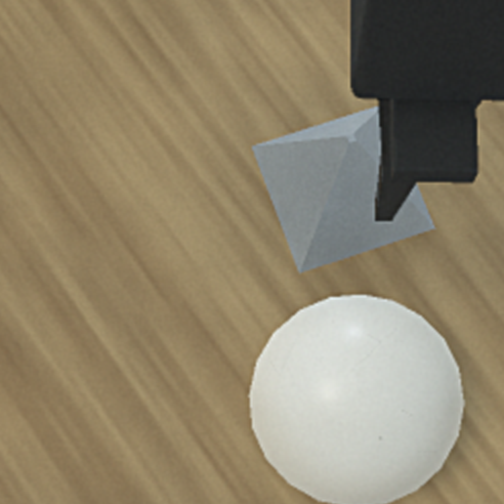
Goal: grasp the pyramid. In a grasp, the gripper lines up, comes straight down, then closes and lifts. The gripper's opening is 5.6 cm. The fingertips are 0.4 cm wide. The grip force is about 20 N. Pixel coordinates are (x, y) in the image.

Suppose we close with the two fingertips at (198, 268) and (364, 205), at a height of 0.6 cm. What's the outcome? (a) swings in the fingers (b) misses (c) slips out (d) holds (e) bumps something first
e
